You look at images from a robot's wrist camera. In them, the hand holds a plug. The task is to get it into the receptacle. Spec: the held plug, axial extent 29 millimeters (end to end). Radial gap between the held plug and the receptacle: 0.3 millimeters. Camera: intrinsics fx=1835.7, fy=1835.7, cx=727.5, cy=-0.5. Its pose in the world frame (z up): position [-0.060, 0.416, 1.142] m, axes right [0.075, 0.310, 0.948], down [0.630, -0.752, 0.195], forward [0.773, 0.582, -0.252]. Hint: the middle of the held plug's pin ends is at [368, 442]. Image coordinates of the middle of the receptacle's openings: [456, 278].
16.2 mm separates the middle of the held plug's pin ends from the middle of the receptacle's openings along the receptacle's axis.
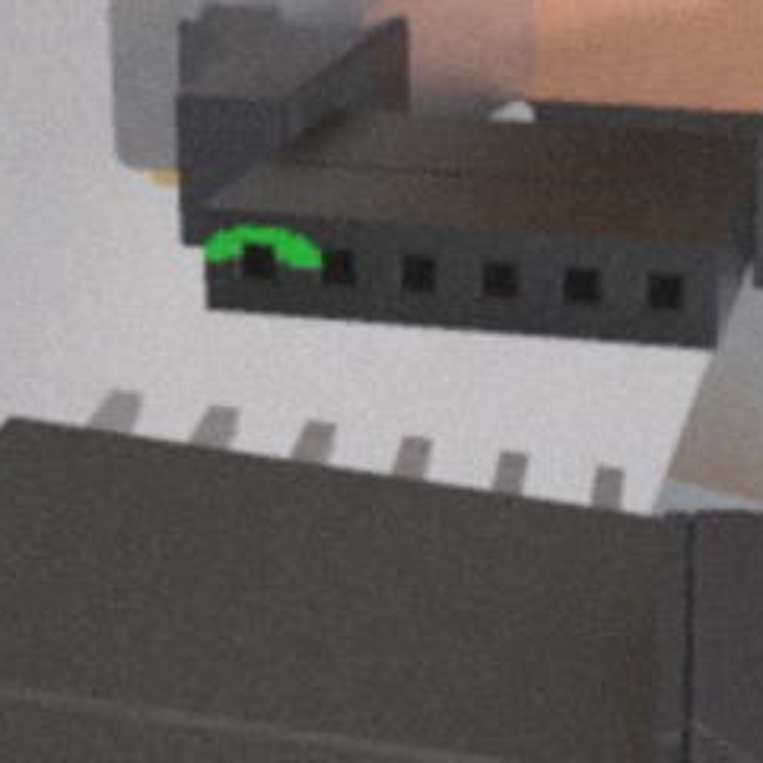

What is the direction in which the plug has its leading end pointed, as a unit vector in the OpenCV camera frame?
[-0.01, -0.21, 0.98]
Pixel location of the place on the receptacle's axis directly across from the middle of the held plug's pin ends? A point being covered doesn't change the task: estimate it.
[367, 387]
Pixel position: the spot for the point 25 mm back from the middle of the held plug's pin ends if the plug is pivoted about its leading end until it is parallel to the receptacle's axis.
[158, 721]
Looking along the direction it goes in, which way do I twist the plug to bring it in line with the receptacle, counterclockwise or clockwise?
Twist it 8° counterclockwise.
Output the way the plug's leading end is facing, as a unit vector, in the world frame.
[0.62, 0.72, -0.30]
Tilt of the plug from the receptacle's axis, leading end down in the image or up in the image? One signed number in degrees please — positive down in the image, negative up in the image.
0
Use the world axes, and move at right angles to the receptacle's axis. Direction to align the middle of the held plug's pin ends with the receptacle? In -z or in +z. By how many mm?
0 mm
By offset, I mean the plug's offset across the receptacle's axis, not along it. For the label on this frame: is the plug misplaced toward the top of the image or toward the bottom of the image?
Bottom
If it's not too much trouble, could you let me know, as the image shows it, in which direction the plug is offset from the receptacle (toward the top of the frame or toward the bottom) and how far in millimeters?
Toward the bottom of the frame, 3 mm
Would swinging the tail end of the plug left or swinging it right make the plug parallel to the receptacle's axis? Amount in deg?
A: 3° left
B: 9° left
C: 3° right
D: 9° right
B
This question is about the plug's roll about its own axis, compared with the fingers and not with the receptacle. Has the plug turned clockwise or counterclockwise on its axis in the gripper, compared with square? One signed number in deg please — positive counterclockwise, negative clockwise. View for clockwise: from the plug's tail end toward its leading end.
-8
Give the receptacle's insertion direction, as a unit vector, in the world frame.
[0.63, 0.76, -0.15]
